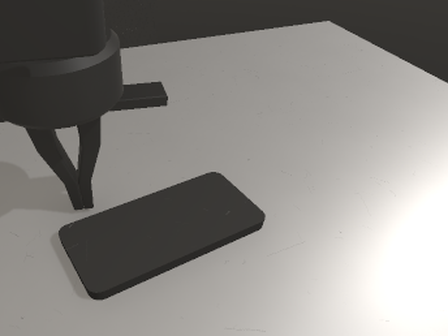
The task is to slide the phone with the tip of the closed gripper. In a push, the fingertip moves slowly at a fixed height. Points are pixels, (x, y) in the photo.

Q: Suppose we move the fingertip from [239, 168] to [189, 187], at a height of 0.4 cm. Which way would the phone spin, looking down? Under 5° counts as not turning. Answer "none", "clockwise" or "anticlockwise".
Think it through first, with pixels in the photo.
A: In the photo, it goes mostly left.
The center of mass is at [163, 227].
The push's line passes above the center of mass.
Pushing left, above the center of mass, turns it counterclockwise.
Answer: anticlockwise
